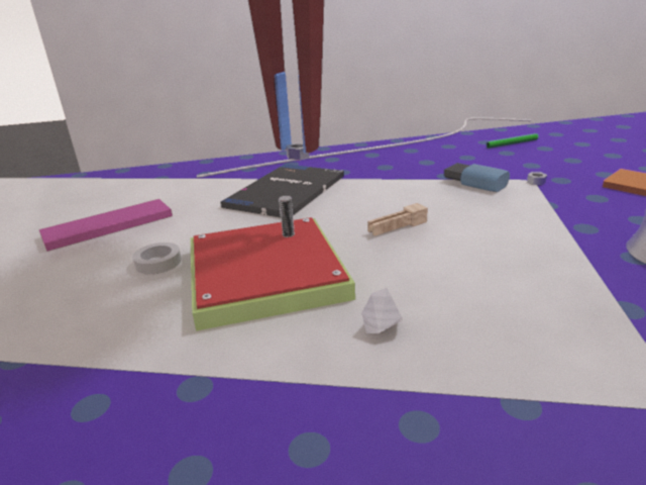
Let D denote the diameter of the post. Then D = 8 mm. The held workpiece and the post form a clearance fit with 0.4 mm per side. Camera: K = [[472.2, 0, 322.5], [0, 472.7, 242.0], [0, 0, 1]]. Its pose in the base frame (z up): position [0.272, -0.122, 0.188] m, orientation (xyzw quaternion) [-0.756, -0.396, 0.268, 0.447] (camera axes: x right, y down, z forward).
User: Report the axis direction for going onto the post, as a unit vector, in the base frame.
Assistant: [0.00, 0.00, -1.00]
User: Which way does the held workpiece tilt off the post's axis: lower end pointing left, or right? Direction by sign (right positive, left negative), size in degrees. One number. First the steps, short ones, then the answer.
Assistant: Lower end at [298, 156]
10 mm back along its center line: [297, 140]
If it were straight, that would be at [296, 140]
The difference has a component of 0.5 px right
At about 1.67 px/mm, that's 0.5 / 1.67 = 0.3 mm
Its rear end leans asin(0.3 / 10) = 2° that way, so its lower end points left
Final answer: -2
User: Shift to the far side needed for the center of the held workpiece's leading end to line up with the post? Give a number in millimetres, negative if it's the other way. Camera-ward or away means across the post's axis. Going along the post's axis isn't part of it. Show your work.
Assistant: Lower end at [298, 156], post at [285, 198]
Gap along the axis ≈ 22.2 mm
Pushed straight on, it lands at [300, 191]
Its miss has a component of 5.6 px to the far side
Scale that way ≈ 0.58 px/mm
Offset = 5.6 / 0.58 = 9.7 mm
Final answer: -9.7
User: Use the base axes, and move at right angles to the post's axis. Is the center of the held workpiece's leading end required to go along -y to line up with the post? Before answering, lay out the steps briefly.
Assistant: Move right ≈ -10.0 mm, along [0.47, 0.88, 0.00]
Move to the far side ≈ -9.7 mm, along [-0.88, 0.47, 0.00]
y: -10.0 × 0.88 + -9.7 × 0.47 = -13.4 mm
Final answer: yes
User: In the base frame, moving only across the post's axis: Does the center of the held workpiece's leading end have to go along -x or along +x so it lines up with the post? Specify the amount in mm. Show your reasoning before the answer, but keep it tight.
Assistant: Move right ≈ -10.0 mm, along [0.47, 0.88, 0.00]
Move to the far side ≈ -9.7 mm, along [-0.88, 0.47, 0.00]
x: -10.0 × 0.47 + -9.7 × -0.88 = 3.8 mm
Final answer: +x, 3.8 mm
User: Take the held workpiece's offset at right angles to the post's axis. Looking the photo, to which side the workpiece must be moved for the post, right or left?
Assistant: Left
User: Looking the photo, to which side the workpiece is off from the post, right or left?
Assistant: Right
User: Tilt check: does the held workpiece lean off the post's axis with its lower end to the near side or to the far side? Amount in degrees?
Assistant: near side, 1 deg
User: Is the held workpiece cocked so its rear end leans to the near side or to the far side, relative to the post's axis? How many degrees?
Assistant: far side, 1 deg
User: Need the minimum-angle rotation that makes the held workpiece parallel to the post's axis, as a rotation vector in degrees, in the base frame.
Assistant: [2, 0, 0]
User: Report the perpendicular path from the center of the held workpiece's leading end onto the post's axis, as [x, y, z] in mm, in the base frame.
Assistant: [3.9, -13.4, 0.0]
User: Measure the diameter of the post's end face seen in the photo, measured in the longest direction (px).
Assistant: 13 px
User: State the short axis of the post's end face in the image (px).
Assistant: 5 px
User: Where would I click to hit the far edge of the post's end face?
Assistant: [284, 195]
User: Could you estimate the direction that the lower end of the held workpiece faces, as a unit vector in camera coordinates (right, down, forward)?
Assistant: [0.02, 0.89, 0.45]
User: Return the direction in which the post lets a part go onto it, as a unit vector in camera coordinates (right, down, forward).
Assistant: [0.05, 0.89, 0.46]
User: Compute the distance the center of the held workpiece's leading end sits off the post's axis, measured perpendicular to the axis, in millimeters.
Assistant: 13.9 mm
